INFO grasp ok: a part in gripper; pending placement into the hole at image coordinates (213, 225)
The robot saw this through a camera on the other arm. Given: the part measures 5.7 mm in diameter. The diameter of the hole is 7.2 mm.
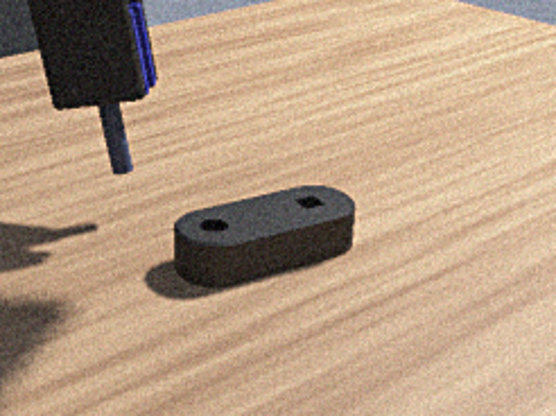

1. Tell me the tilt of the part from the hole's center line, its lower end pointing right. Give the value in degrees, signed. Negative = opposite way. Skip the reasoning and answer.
9
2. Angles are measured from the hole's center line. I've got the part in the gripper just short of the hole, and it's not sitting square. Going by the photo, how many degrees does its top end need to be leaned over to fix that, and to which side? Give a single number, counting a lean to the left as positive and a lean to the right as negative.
-9°
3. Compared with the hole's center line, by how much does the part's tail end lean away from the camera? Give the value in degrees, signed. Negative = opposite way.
5
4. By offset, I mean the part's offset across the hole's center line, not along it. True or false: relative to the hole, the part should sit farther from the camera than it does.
False
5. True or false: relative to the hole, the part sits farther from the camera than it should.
True
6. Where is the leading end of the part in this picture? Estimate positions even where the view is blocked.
[123, 171]
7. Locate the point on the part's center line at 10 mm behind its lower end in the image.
[115, 134]
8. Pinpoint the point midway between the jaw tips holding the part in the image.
[107, 96]
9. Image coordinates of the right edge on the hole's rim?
[228, 225]
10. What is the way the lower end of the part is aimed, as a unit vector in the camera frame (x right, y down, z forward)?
[0.15, 0.87, 0.47]
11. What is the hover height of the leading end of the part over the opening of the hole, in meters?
0.0017
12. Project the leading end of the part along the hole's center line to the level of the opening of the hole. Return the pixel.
[123, 177]
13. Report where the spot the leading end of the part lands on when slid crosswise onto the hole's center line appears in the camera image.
[213, 219]
